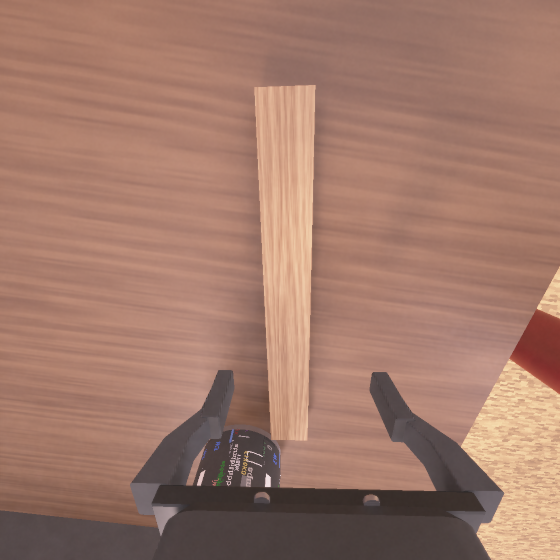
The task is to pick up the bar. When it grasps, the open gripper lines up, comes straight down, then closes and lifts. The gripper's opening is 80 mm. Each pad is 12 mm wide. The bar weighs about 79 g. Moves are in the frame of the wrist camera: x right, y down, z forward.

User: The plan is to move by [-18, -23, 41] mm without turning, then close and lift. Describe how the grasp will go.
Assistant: It's held firmly, and lifts cleanly.

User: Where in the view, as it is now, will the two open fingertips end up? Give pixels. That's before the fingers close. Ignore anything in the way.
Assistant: [220, 327] and [325, 328]

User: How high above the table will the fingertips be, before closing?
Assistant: 5 mm

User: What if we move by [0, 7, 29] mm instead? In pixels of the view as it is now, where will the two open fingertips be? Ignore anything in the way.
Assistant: [242, 372] and [354, 373]

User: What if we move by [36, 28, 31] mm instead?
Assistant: [292, 400] and [404, 402]

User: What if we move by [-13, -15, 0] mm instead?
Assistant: [211, 354] and [347, 355]
